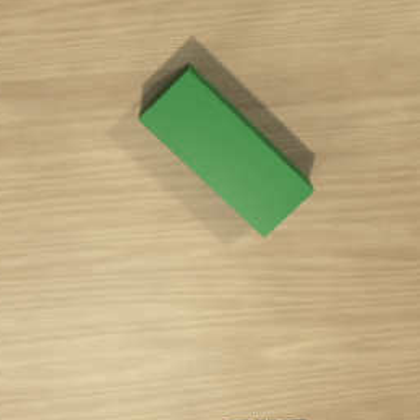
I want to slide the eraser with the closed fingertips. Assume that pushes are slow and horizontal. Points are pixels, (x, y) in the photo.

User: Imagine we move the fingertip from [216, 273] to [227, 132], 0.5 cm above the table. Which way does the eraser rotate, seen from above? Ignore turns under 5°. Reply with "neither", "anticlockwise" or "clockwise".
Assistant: anticlockwise
